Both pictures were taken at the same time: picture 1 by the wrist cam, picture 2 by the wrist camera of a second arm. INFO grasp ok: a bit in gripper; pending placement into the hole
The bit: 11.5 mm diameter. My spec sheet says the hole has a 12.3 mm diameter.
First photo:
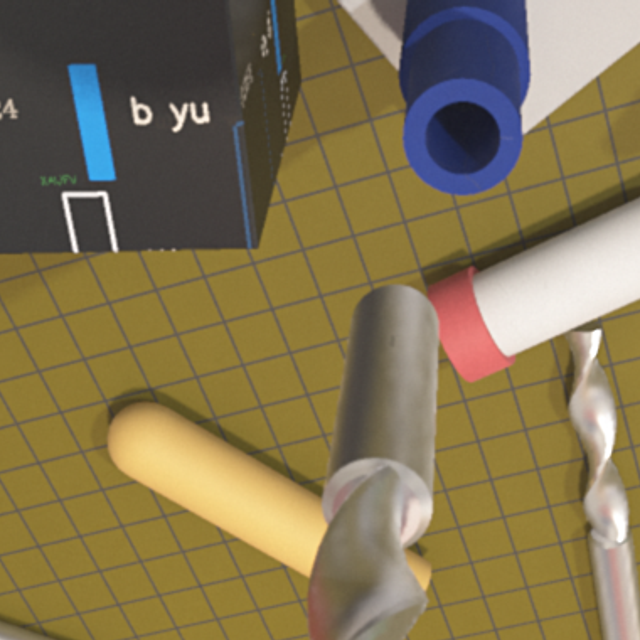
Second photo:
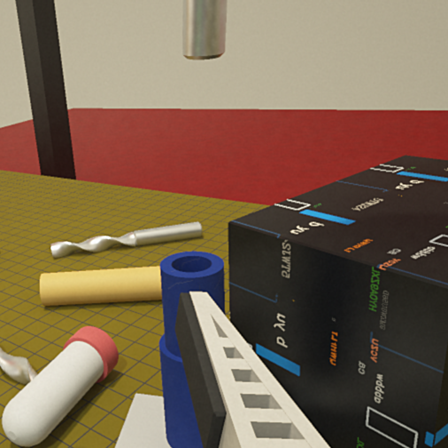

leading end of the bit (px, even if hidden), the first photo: (395, 322)
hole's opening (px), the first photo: (462, 138)
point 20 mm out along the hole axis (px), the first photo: (461, 190)
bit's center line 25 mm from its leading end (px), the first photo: (386, 407)
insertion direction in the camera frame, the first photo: [0.03, -0.64, 0.77]
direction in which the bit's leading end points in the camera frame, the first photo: [0.02, -0.56, 0.83]
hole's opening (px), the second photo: (191, 263)
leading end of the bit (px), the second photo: (203, 57)
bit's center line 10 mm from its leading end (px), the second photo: (204, 18)
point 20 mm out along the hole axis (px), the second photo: (188, 202)
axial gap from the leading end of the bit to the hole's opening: 60.0 mm
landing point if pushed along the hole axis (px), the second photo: (209, 255)
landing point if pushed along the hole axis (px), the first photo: (412, 142)
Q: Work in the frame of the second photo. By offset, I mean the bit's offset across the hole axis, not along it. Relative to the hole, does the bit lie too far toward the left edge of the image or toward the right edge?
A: It lies too far toward the right edge.
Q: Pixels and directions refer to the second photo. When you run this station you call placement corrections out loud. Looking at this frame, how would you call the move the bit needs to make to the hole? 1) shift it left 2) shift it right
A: 1
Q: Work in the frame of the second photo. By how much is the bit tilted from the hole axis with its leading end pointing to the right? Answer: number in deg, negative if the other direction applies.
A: -3
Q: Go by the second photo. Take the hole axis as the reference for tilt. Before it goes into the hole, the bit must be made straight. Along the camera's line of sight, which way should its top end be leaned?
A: Away from the camera
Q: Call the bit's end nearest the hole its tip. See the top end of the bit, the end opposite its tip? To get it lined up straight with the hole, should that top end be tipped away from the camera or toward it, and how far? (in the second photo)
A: Away from the camera, 5 degrees.
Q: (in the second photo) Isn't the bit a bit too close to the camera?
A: No
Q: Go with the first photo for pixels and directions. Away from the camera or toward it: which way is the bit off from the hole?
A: away
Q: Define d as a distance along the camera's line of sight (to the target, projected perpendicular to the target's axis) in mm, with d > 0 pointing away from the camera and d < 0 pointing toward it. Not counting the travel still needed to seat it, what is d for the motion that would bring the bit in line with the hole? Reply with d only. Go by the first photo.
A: -1.2
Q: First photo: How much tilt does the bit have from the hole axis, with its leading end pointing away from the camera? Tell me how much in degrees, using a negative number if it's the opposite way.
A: 6
